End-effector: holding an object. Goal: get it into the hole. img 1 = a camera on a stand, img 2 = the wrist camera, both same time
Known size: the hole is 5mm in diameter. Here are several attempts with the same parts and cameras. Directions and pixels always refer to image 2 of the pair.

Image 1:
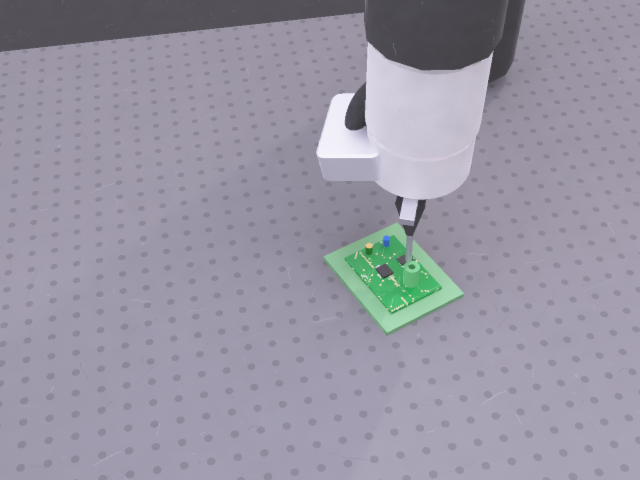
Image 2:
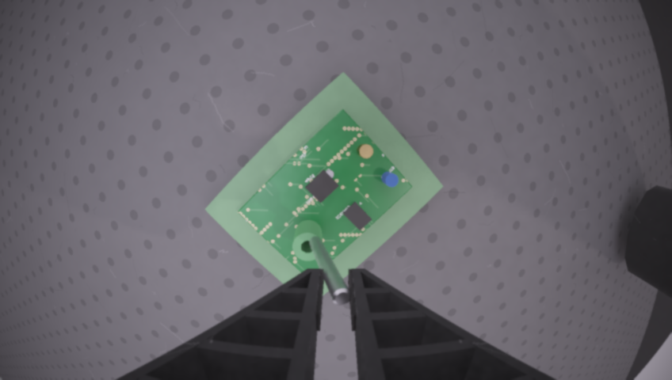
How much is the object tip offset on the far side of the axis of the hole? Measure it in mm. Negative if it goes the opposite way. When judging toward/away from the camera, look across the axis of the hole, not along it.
-3

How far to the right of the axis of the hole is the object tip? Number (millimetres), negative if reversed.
+3

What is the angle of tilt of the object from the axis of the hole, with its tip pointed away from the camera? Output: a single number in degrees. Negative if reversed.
+3

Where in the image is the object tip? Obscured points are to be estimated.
(315, 241)

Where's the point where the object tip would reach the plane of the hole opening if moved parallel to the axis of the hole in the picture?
(315, 239)

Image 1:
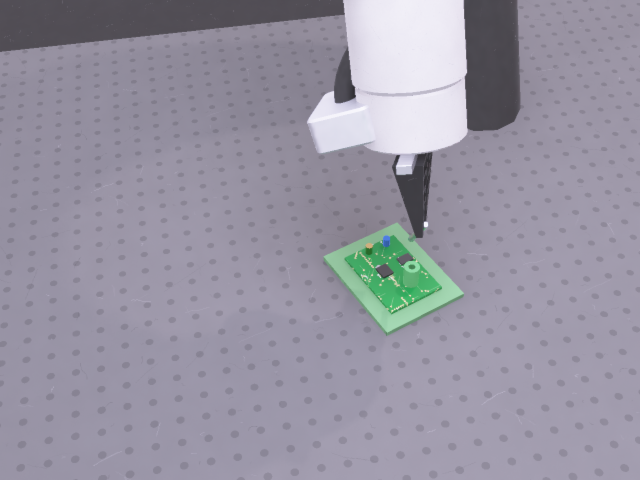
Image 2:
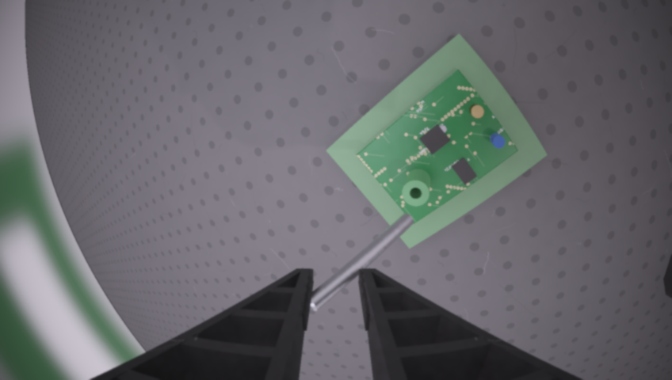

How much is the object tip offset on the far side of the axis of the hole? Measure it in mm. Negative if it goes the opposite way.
-2

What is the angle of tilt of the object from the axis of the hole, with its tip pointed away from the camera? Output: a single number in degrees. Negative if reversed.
-19

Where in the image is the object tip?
(408, 218)

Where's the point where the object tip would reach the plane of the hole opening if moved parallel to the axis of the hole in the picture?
(416, 188)

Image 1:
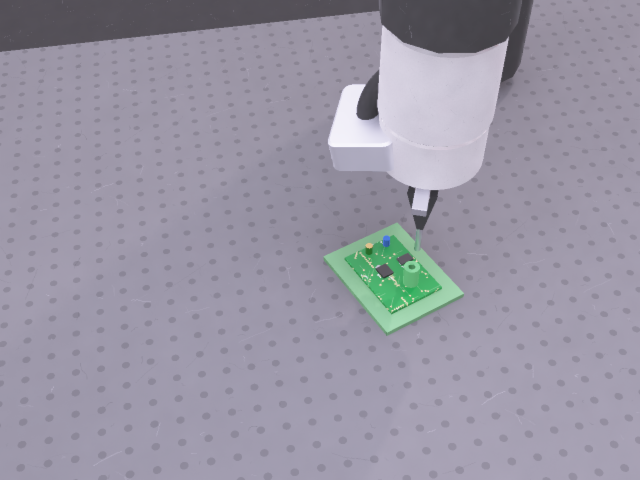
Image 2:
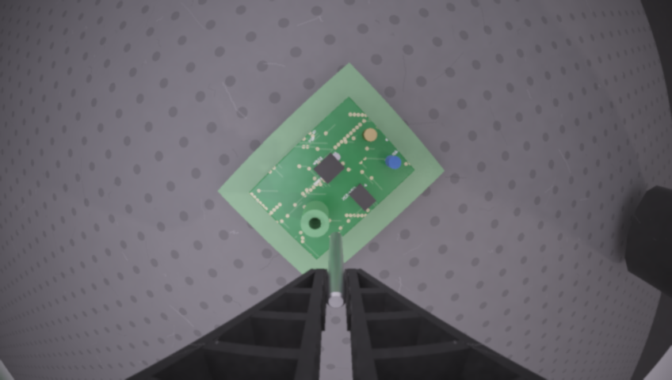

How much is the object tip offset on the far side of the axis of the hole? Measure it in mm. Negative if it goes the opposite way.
+2

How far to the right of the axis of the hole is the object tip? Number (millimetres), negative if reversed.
+8

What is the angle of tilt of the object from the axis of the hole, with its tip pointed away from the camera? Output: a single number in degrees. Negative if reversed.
-1

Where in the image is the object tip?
(335, 237)

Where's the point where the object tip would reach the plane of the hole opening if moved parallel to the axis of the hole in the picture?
(334, 228)
